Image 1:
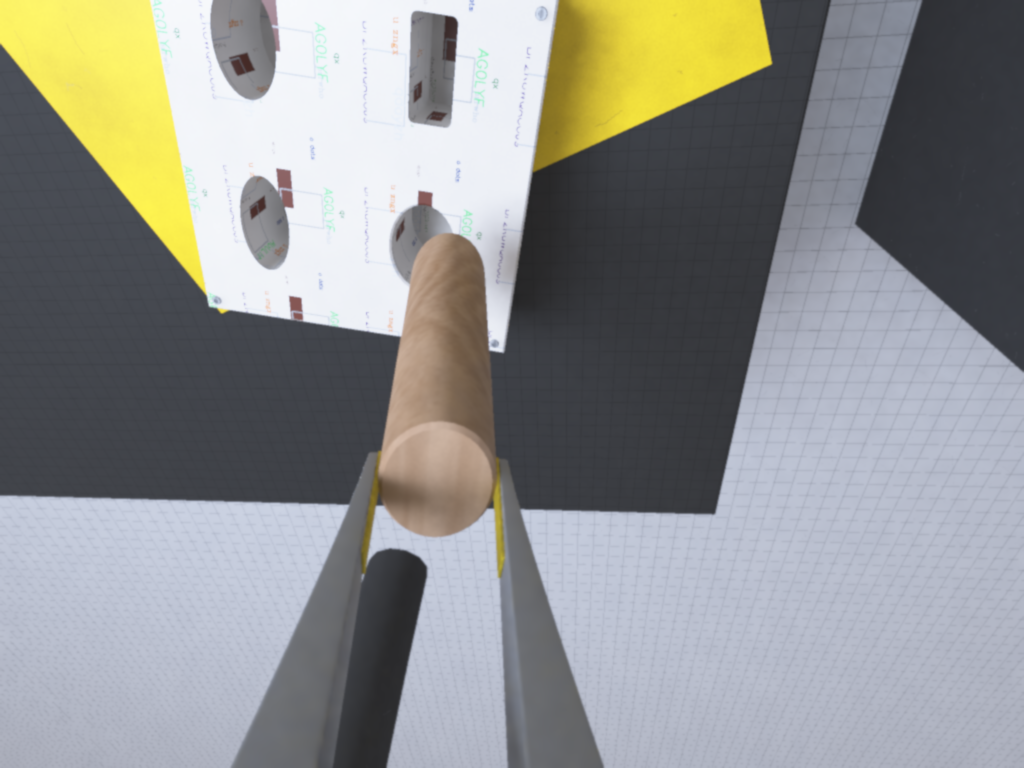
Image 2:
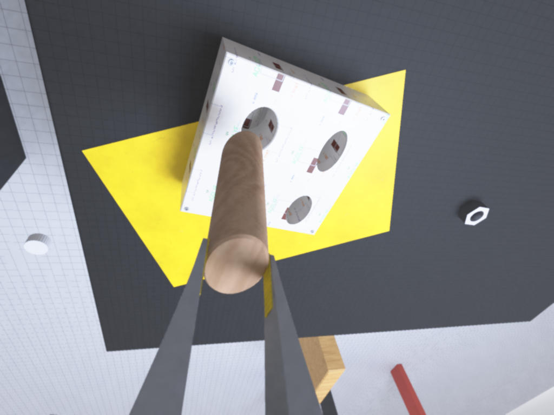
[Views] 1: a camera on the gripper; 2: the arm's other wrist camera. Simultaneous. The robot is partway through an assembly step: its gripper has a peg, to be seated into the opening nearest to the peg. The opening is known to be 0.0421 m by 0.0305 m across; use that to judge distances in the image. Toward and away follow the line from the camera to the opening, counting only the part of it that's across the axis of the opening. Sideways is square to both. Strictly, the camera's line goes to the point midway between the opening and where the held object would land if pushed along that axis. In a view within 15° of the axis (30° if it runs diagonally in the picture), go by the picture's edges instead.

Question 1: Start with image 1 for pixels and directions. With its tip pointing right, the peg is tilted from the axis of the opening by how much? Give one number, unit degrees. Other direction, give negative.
-7.7
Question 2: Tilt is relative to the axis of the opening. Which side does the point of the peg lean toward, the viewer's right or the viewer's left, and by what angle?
The viewer's left, 7.7°
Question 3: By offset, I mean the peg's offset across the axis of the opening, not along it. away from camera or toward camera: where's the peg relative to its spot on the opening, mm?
toward camera, 11.9 mm
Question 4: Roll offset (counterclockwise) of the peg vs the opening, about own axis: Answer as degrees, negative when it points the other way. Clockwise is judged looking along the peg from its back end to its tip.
0.2
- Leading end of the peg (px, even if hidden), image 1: x=448, y=279
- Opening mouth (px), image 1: x=423, y=249
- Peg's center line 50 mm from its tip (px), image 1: x=444, y=347
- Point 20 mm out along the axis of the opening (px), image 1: x=414, y=267
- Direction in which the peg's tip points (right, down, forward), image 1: [-0.05, -0.60, 0.80]
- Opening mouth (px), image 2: x=259, y=130
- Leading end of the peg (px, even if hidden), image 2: x=241, y=154
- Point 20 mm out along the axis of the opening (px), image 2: x=262, y=141
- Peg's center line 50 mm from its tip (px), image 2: x=239, y=191
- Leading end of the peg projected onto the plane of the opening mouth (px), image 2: x=236, y=131
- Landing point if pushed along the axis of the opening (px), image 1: x=462, y=242
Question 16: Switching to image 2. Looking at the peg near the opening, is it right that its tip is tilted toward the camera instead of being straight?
No
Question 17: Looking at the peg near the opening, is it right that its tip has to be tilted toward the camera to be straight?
Yes
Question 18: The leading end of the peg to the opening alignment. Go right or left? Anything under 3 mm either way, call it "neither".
Right
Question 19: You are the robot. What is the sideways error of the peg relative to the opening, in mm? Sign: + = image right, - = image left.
-18.7 mm
